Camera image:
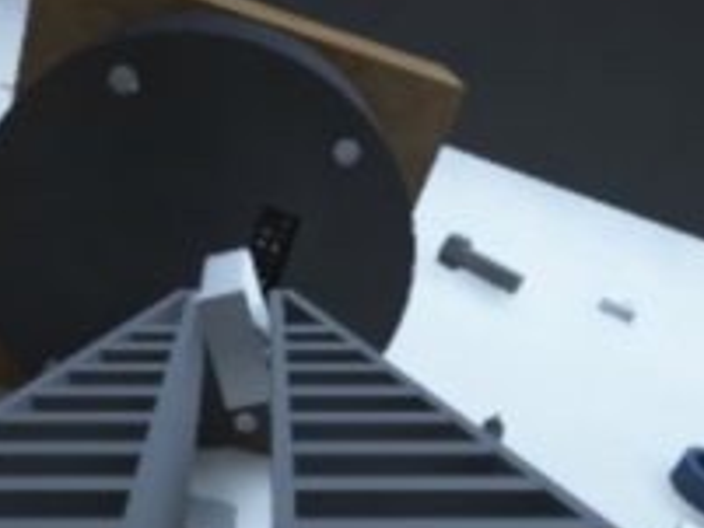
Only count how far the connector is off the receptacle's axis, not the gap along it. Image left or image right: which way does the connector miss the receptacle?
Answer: Image left

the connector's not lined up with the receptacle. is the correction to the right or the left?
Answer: to the right

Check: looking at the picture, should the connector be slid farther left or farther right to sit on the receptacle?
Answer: Farther right

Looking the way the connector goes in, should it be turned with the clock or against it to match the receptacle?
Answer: With it

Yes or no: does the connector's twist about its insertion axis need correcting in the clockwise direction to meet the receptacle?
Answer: Yes

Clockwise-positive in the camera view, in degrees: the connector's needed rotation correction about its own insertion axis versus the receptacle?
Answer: 31.4°

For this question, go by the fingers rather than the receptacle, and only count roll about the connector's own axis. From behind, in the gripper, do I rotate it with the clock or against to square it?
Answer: with

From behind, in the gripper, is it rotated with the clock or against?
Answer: against
